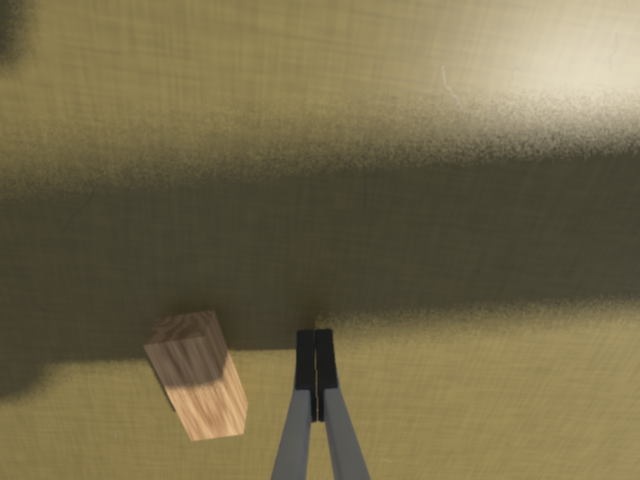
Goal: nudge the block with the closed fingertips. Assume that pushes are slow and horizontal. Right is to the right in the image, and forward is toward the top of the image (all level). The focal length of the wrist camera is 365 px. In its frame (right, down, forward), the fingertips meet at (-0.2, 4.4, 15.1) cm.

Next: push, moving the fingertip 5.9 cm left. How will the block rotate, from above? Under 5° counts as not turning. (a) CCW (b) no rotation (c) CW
a

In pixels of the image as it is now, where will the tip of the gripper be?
(170, 350)

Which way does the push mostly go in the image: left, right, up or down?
left

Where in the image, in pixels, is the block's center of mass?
(202, 378)

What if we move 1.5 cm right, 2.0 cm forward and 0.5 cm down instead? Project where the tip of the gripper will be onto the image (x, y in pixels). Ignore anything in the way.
(350, 299)

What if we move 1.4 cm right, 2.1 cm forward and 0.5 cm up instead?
(353, 311)
